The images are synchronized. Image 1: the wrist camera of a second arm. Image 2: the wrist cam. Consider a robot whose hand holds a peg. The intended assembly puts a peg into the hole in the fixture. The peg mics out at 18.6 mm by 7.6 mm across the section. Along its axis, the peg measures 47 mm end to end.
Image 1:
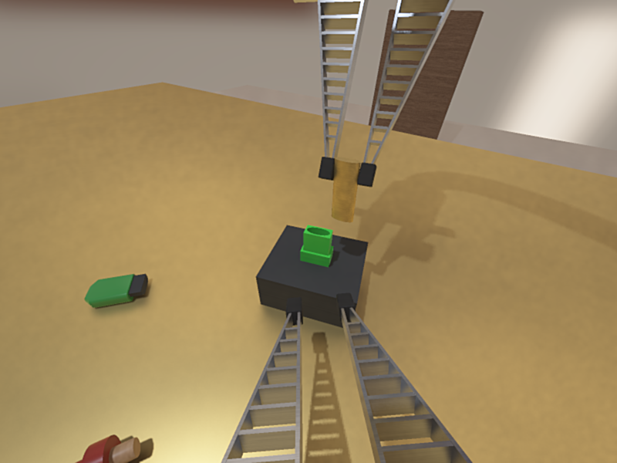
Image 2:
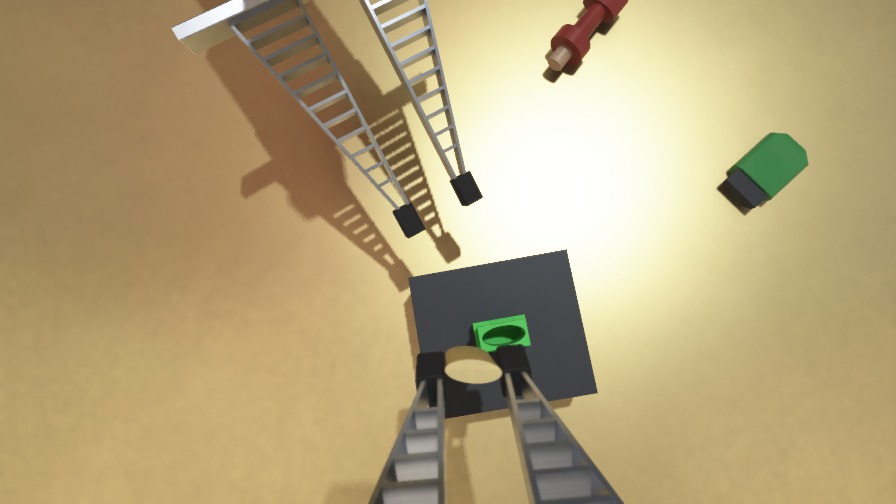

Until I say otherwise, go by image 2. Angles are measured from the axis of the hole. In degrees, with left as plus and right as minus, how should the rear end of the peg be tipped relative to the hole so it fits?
+3°

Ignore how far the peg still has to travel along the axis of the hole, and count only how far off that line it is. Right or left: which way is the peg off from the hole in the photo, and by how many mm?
Left, 16 mm

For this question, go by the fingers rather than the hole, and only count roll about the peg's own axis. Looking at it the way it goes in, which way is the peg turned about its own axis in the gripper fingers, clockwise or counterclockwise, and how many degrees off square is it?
9° clockwise

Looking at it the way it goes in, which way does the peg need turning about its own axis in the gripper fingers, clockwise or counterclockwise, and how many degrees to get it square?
9° counterclockwise

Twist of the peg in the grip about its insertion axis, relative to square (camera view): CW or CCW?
CW

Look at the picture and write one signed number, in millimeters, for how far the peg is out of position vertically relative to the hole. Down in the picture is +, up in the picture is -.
+8 mm

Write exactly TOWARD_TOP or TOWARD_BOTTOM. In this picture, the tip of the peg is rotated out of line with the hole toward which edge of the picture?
TOWARD_TOP

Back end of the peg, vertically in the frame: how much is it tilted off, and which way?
2°, down

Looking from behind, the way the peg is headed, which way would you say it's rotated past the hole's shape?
Clockwise.
